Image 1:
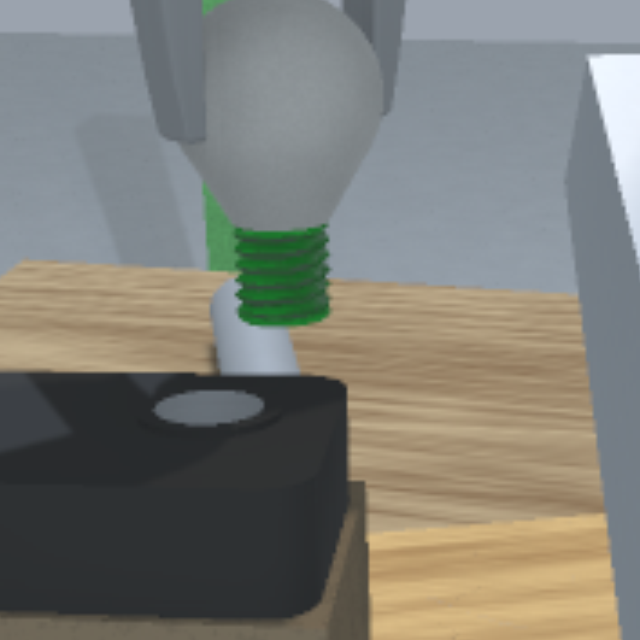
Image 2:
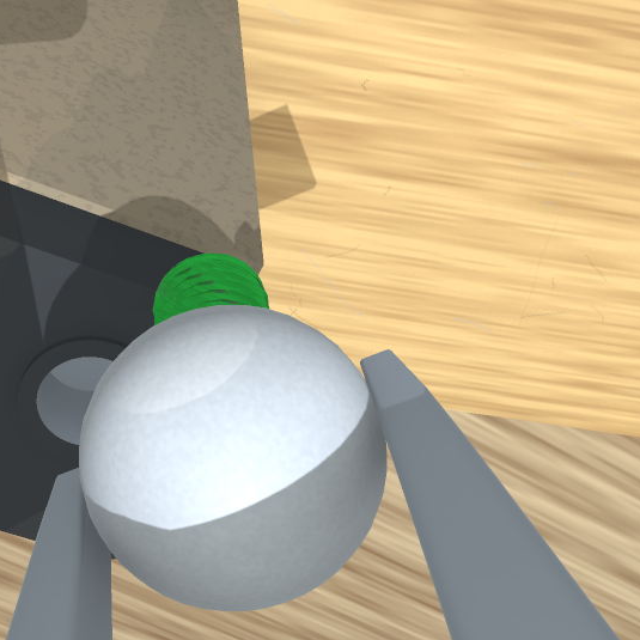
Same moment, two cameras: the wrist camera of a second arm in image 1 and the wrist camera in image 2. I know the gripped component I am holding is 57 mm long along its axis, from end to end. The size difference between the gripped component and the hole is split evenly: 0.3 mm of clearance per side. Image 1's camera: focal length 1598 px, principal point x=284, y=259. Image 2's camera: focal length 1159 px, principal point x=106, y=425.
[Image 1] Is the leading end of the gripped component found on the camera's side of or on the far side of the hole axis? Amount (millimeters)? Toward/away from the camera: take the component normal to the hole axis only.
far side, 26 mm
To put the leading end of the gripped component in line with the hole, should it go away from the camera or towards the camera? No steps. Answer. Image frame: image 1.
towards
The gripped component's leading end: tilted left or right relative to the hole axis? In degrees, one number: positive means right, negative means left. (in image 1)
0.4
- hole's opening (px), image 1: x=209, y=406
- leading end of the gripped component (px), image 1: x=284, y=315
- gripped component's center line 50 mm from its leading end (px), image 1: x=273, y=29
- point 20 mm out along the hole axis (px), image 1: x=204, y=285
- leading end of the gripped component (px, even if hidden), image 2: x=210, y=301
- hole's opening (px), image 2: x=90, y=402
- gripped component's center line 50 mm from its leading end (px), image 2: x=238, y=519
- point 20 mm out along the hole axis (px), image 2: x=88, y=476
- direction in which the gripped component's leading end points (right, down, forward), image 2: [0.01, -0.58, 0.82]
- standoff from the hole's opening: 8 mm
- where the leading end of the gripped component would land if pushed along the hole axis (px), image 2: x=206, y=277
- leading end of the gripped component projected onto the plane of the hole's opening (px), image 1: x=285, y=358
